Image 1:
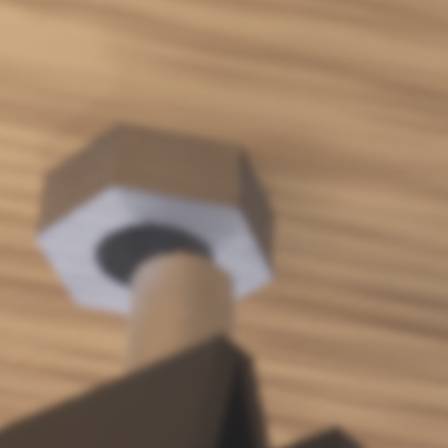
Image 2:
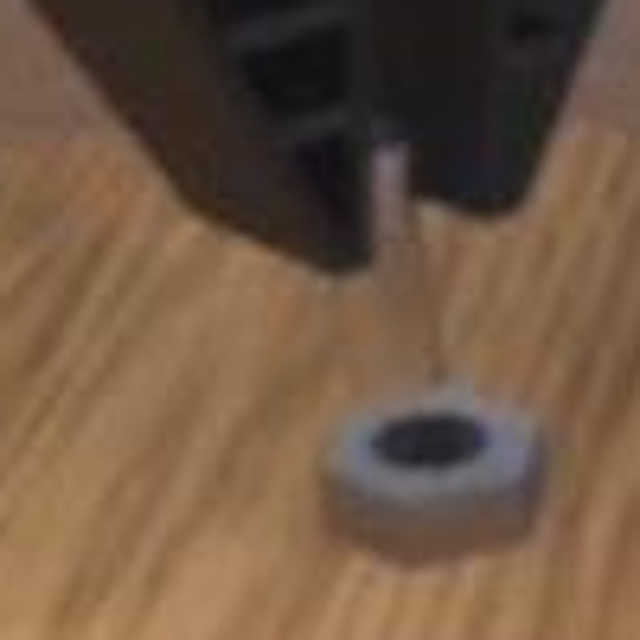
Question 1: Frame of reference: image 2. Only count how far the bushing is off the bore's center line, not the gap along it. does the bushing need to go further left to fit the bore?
no
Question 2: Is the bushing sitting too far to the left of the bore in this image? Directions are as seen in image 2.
Yes
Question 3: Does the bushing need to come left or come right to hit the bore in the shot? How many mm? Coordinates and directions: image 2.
Right, 2.0 mm
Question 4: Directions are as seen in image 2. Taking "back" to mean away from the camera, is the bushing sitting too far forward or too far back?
too far back
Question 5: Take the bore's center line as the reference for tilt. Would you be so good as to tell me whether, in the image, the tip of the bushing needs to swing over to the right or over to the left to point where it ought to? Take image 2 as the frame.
It needs to swing 6° over to the left.
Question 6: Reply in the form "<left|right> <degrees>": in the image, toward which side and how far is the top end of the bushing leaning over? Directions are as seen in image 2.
left 6
